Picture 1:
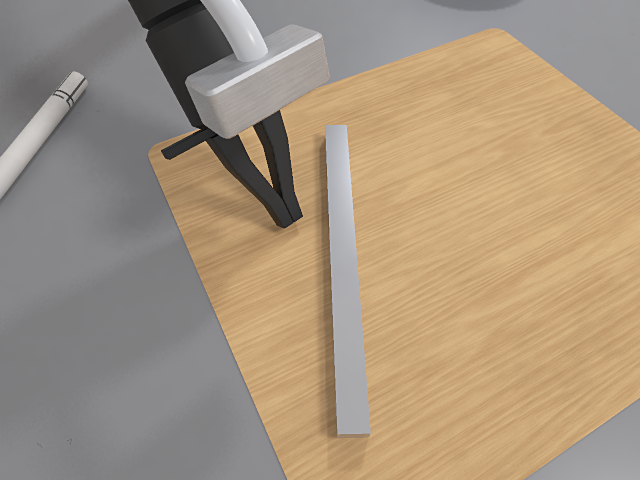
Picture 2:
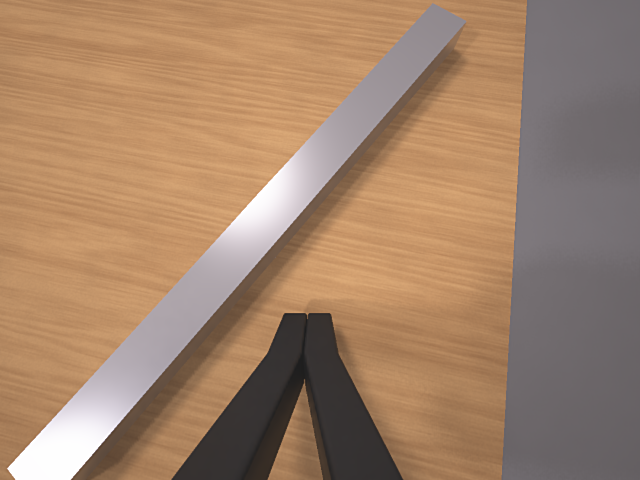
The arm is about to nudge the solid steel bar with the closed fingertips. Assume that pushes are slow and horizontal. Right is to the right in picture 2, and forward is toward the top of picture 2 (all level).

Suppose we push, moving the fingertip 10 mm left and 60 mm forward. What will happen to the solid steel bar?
It slides along with almost no turn.
